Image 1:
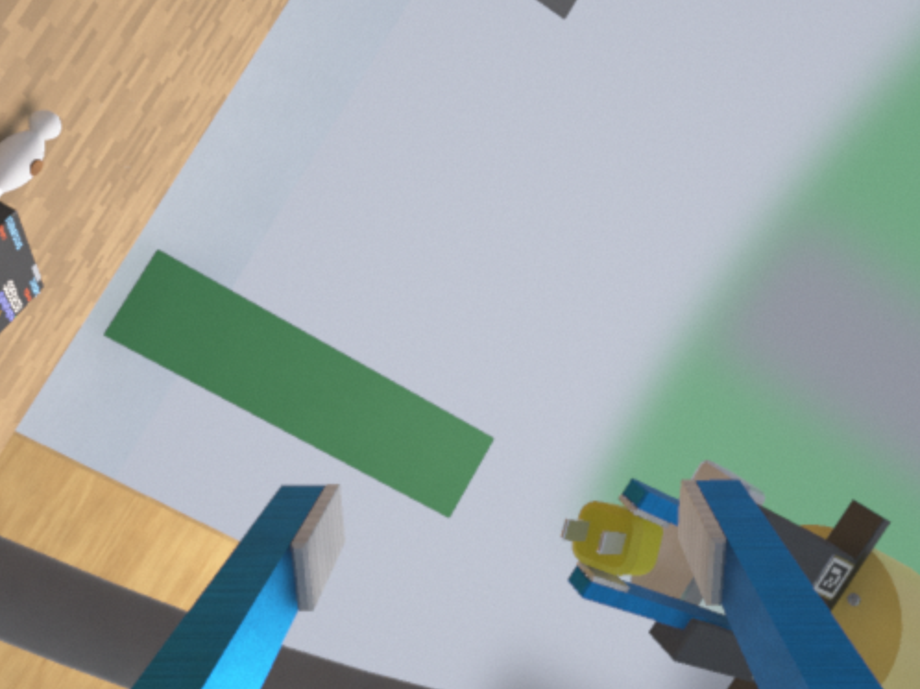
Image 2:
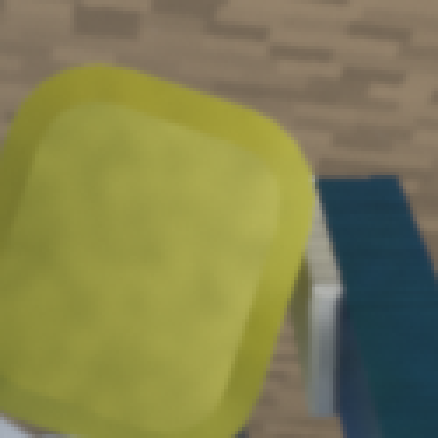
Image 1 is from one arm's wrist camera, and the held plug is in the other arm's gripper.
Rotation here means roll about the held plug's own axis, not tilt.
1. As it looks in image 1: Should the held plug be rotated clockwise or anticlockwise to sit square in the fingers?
clockwise
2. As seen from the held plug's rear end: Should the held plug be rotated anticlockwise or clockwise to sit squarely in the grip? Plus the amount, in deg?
19° anticlockwise
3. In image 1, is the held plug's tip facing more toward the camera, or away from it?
toward
